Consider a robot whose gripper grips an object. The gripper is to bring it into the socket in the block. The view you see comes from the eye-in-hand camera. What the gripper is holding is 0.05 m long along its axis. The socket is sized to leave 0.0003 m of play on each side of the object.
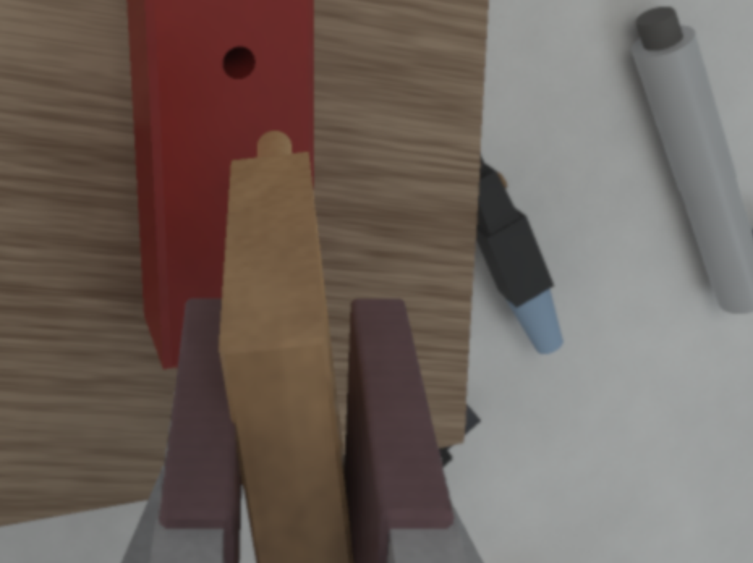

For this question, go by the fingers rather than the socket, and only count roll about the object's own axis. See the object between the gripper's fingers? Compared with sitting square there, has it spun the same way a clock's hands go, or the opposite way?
It has spun the opposite way to a clock's hands, by 7.2°.
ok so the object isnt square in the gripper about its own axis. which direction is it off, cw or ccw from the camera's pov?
ccw
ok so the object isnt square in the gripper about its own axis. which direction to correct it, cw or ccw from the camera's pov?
cw
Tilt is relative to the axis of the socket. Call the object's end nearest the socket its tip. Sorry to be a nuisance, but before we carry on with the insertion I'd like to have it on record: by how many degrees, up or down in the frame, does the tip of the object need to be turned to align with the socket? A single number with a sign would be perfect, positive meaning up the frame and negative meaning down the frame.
-5.6°
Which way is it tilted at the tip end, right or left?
right
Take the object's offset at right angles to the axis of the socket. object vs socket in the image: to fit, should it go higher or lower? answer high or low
high
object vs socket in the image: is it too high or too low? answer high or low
low
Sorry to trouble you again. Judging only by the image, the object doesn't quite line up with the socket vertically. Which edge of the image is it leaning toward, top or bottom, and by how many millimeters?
Bottom, 5.6 mm
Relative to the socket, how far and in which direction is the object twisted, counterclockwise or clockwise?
It's twisted 7.2° counterclockwise.
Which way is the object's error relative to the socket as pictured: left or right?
Right
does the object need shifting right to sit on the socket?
no
